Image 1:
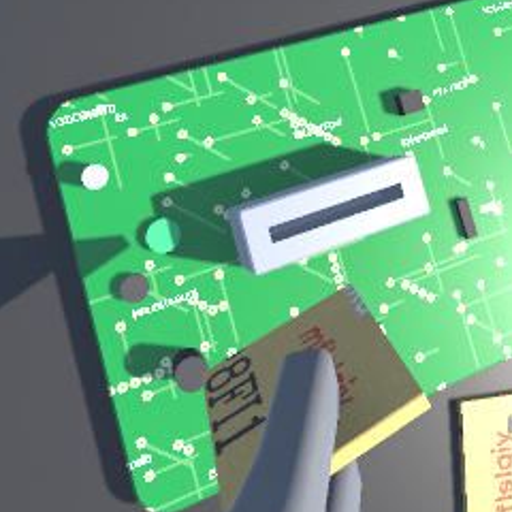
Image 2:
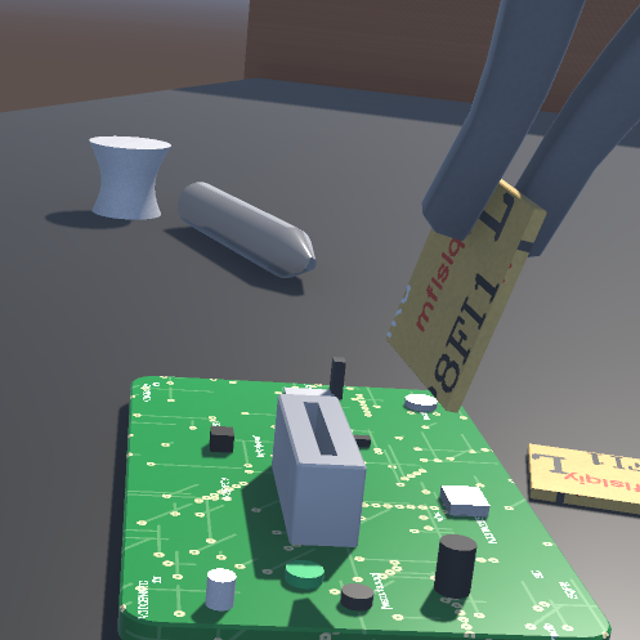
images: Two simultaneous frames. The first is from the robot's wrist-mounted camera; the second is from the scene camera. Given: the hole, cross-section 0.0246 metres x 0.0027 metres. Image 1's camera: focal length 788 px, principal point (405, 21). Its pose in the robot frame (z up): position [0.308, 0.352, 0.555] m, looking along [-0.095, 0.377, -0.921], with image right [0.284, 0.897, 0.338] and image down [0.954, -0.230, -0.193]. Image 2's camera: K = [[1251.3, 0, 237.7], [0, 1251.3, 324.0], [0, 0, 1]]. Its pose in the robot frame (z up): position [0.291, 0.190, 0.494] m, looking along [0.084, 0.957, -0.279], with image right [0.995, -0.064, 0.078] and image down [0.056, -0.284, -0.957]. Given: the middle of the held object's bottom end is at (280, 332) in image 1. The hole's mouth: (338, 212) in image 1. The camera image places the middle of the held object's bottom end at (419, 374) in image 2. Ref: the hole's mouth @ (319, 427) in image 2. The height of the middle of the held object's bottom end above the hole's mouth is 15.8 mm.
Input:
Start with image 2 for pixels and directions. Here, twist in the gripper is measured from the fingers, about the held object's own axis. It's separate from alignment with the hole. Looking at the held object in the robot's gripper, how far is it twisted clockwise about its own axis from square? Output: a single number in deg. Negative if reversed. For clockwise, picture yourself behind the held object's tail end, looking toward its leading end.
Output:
-13

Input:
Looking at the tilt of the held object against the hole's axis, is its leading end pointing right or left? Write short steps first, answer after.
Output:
Leading end at (419, 374)
30 mm back along its center line: (496, 194)
If it were straight, that would be at (443, 180)
The difference has a component of 54.1 px right
At about 6.95 px/mm, that's 54.1 / 6.95 = 7.8 mm
Its tail end leans asin(7.8 / 30) = 15° that way, so its leading end points left
So: Left

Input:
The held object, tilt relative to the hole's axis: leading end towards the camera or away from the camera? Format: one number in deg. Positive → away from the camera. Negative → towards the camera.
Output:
2

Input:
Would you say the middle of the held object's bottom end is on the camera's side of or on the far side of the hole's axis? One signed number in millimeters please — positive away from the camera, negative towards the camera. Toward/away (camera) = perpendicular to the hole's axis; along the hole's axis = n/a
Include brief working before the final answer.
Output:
Image 2: leading end at (419, 374), hole at (319, 427)
Image 1: leading end at (280, 332), hole at (338, 212)
Let g be the gap along the axis, d the offset away from image 2's camera, and s the offset to the right in image 2
s ≈ 14.9 mm
In image 2 it looks 9.6 mm out along the axis: 0.94 g + 0.35 d - 0.01 s = 9.6
In image 1 it looks -6.0 mm out along the axis: 0.26 g + 0.94 d + 0.22 s = -6.0
Solving: g = 15.7 mm, d = -14.2 mm
So: -14.2

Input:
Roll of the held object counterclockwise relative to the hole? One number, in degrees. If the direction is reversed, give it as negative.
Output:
13

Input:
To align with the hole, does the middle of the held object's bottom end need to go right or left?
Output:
Left

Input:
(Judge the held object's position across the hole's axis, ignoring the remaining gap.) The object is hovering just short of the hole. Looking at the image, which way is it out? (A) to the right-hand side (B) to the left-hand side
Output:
A

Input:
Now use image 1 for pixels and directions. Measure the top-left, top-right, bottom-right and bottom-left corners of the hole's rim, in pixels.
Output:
(267, 227), (400, 182), (404, 197), (272, 243)

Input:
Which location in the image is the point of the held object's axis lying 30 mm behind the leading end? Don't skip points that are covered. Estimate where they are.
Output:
(328, 454)

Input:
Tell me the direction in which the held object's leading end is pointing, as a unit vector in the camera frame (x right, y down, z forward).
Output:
[-0.32, -0.07, 0.94]

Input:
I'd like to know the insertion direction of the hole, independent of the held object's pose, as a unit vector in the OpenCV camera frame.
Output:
[-0.34, 0.19, 0.92]

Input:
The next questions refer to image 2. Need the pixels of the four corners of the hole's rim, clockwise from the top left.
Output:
(303, 401), (318, 402), (337, 455), (320, 454)

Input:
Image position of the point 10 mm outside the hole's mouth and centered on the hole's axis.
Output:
(325, 371)

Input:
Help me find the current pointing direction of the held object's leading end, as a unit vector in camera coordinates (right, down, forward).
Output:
[-0.33, 0.89, 0.33]

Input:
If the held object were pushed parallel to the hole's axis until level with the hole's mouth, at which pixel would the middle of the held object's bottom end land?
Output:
(407, 470)

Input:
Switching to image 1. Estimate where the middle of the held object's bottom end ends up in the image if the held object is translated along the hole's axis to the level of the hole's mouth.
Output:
(262, 315)

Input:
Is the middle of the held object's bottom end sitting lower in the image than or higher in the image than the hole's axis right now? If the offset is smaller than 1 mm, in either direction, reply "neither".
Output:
Lower

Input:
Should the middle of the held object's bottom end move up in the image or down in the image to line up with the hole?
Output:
Up
